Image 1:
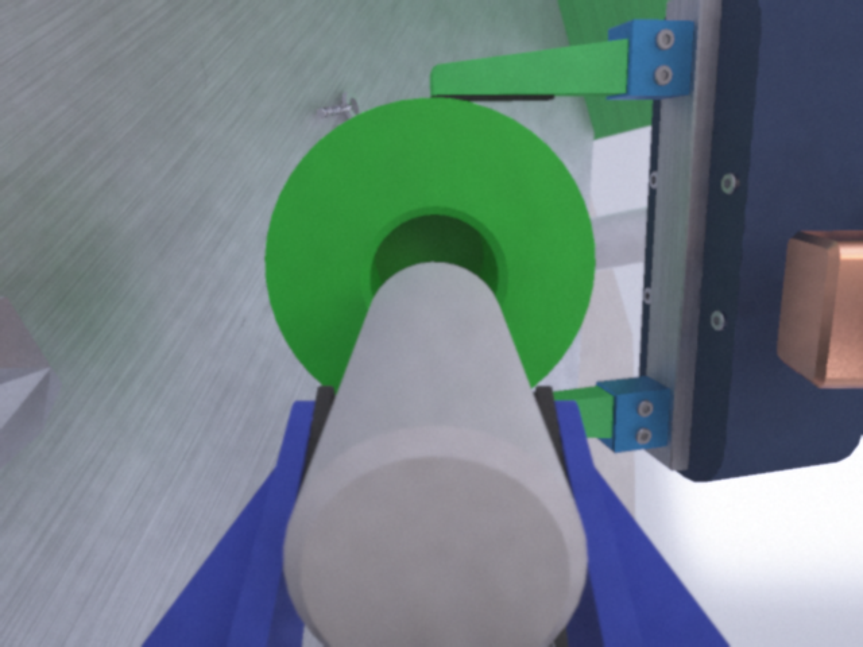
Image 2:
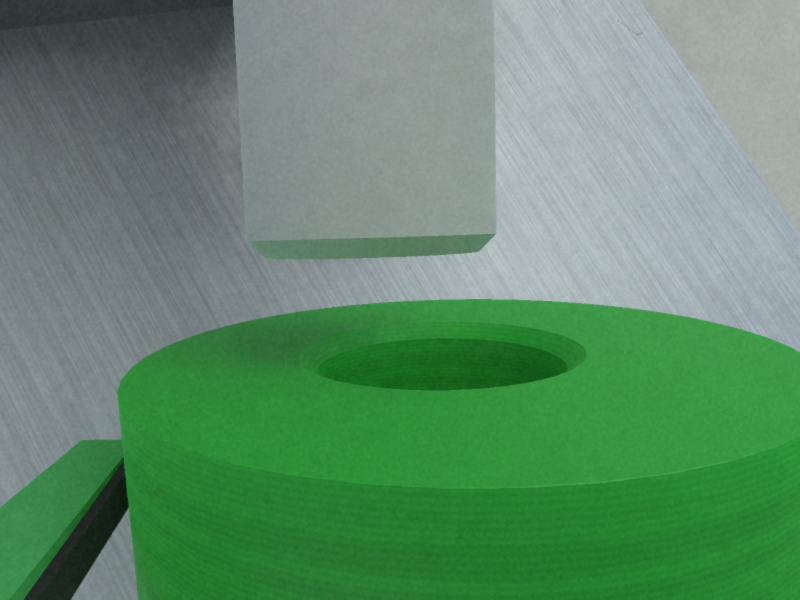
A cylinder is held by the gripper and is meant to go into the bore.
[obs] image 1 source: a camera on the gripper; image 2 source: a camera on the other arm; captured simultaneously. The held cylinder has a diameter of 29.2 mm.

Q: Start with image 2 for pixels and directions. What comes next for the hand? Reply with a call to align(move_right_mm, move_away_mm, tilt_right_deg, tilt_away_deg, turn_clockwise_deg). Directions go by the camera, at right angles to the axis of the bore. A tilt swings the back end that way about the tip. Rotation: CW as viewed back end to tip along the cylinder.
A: align(7.8, -0.7, 0, -3, 0)
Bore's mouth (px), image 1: (434, 280)
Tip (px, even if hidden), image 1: (434, 327)
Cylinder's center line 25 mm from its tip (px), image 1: (434, 365)
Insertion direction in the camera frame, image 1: [-0.04, -0.27, 0.96]
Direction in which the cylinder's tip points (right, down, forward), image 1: [0.00, -0.27, 0.96]
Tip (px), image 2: (372, 253)
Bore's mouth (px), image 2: (440, 348)
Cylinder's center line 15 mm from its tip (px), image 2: (368, 124)
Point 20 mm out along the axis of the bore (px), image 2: (437, 179)
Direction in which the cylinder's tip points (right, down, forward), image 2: [0.03, 0.99, 0.11]
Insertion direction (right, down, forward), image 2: [0.03, 0.99, 0.15]
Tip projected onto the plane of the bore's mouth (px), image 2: (376, 348)
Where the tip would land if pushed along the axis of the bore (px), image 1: (432, 313)
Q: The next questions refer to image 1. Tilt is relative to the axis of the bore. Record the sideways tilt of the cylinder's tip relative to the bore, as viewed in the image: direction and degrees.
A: Right, 2.6°
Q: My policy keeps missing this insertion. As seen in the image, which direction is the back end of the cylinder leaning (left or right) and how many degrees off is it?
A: Left, 2.6 degrees
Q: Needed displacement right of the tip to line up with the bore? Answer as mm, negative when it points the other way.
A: 0.6
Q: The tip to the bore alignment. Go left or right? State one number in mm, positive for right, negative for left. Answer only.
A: 0.6
